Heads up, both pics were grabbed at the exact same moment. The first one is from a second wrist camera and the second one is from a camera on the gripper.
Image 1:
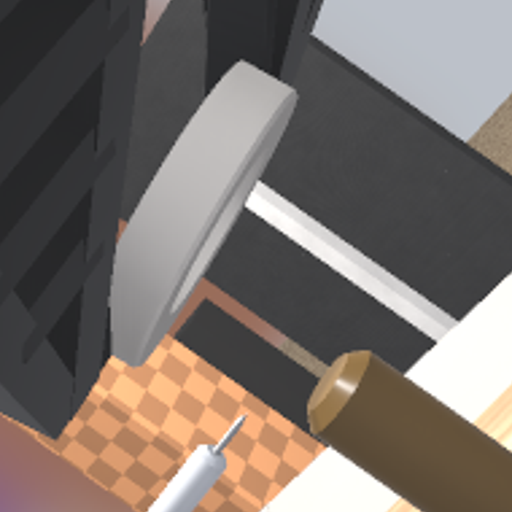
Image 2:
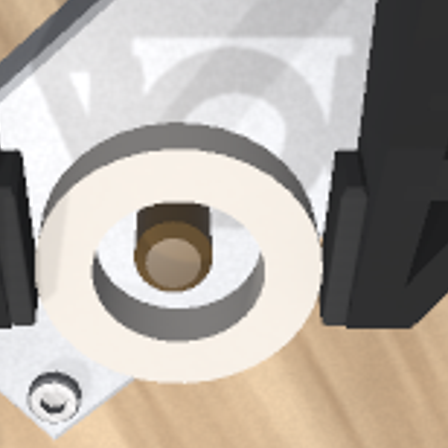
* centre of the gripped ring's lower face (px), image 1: (219, 230)
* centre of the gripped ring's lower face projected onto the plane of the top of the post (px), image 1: (380, 344)
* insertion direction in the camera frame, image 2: [0.00, -0.42, 0.91]
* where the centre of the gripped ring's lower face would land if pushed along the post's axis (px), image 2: (178, 178)
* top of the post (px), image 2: (173, 263)
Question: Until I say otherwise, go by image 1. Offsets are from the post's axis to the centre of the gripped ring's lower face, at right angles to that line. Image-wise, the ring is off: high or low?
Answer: High
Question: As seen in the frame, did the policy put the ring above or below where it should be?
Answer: Above
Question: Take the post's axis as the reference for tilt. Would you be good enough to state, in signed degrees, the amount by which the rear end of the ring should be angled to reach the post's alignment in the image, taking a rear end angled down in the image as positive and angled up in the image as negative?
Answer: -5°
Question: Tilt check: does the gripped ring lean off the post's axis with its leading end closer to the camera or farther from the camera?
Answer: closer
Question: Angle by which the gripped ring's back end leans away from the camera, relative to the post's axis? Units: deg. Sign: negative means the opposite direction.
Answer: +7
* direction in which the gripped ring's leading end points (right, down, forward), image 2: [0.00, -0.55, 0.84]
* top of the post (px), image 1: (327, 382)
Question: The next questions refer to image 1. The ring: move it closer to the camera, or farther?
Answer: Farther
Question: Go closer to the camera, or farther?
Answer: Farther.
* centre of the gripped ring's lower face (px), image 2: (178, 242)
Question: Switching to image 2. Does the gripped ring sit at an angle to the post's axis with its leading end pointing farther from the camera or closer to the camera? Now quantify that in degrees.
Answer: 9° closer
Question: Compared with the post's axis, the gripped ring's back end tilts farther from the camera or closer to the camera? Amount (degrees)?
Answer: 9° farther
